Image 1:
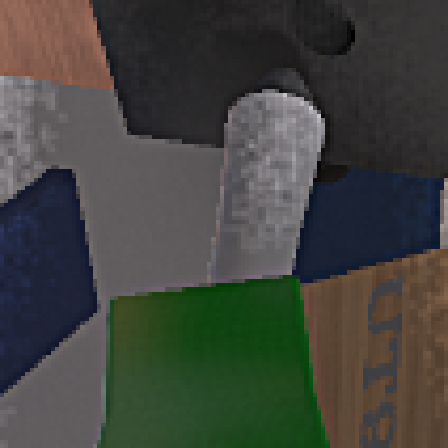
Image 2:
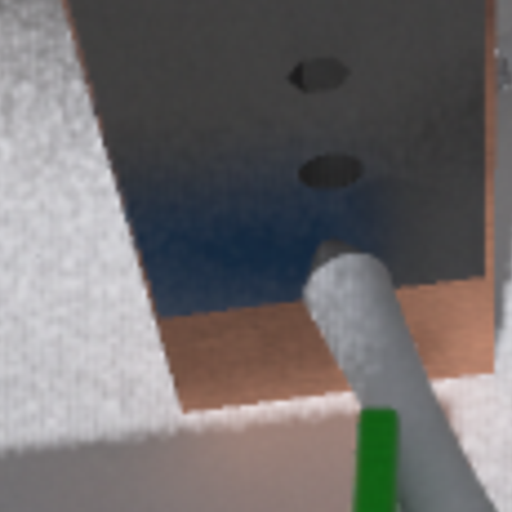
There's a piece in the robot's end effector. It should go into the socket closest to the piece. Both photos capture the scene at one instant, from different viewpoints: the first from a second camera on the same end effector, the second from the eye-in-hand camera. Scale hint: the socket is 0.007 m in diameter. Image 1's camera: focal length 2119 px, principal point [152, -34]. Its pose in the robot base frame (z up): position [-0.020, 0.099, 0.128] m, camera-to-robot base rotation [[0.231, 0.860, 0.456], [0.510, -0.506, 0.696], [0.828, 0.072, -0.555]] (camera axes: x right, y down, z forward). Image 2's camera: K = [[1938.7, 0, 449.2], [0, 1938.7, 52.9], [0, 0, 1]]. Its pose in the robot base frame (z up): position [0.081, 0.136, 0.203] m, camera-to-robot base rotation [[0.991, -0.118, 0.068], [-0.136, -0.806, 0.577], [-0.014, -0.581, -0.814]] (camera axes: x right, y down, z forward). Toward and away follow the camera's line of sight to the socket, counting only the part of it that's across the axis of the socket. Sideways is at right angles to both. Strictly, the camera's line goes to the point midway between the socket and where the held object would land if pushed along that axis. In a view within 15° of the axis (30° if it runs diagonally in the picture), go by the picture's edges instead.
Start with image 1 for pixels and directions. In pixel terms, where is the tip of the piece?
[285, 78]
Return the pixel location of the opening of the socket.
[321, 25]
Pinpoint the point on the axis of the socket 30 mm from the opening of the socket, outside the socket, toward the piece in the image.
[162, 209]
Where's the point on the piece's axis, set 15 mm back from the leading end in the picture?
[262, 202]
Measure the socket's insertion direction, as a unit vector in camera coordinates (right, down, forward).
[0.51, -0.51, 0.70]
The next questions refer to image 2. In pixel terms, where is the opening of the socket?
[330, 171]
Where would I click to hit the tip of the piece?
[330, 250]
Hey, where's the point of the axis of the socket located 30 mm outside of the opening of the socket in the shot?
[362, 432]
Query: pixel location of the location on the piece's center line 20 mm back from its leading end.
[390, 383]
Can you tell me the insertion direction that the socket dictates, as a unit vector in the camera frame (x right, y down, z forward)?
[-0.14, -0.81, 0.58]
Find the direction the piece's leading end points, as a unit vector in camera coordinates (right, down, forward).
[-0.33, -0.55, 0.77]
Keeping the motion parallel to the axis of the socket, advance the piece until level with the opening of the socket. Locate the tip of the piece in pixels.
[320, 163]
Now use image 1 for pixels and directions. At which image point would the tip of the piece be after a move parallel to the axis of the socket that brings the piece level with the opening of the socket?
[337, 17]
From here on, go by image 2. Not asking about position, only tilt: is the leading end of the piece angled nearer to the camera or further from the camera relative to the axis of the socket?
Further
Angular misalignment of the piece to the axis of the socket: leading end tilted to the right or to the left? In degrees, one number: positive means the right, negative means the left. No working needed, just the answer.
-12
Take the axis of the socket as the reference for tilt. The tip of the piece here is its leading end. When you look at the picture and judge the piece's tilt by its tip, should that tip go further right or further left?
The tip should go further right.
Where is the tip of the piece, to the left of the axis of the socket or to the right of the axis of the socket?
Left
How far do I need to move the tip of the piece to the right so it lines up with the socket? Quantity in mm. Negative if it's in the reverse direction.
1.0
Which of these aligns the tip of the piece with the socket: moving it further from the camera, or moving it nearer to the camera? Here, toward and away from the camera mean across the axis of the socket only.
Further
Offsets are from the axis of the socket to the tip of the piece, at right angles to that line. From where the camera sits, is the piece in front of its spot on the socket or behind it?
in front
